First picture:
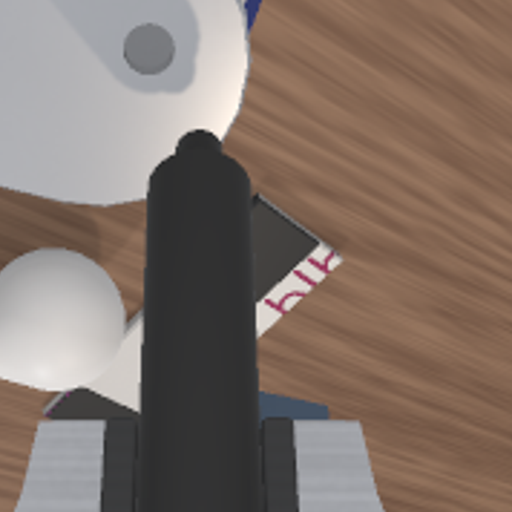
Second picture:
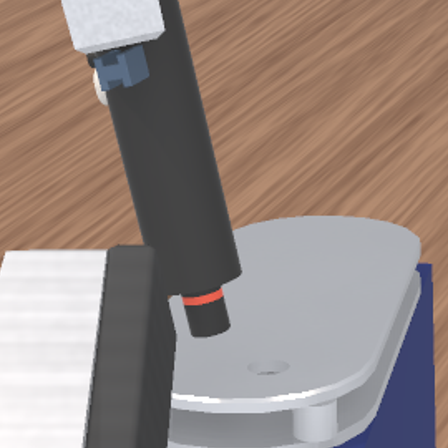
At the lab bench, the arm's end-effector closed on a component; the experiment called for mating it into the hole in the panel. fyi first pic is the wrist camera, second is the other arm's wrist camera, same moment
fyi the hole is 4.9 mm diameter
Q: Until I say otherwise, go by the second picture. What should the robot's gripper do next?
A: Tilt the component's tail end 10 deg right and 4 deg toward the camera, pivoting on its tip. Move the component 6.2 mm right and 4.8 mm away from the camera. Then slide it straight in.
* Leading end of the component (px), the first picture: x=199, y=147
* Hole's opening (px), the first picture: x=149, y=49
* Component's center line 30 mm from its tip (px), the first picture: x=199, y=403
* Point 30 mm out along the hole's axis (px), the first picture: x=168, y=237
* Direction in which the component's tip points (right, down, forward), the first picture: [0.00, -0.86, 0.50]
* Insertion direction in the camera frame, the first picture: [-0.08, -0.76, 0.64]
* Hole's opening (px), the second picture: x=268, y=366
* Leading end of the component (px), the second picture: x=211, y=331
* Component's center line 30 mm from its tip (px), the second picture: x=144, y=60
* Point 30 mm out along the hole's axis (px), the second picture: x=257, y=107
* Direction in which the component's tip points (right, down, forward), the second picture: [0.19, 0.93, 0.32]
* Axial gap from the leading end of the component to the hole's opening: 6.3 mm
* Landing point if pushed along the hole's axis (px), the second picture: x=214, y=384
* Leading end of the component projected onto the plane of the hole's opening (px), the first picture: x=194, y=114
